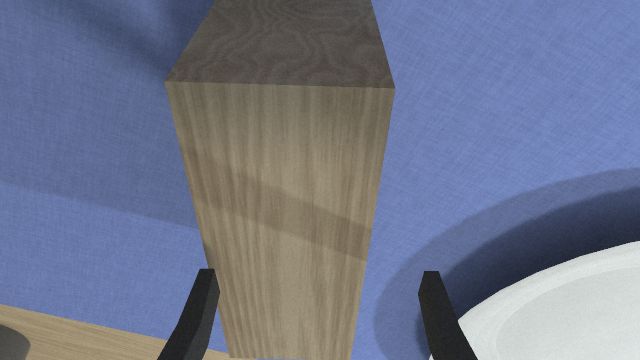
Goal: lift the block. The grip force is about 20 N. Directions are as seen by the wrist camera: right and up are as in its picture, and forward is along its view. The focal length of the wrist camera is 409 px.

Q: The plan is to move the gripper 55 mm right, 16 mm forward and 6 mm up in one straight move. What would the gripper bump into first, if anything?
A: The block
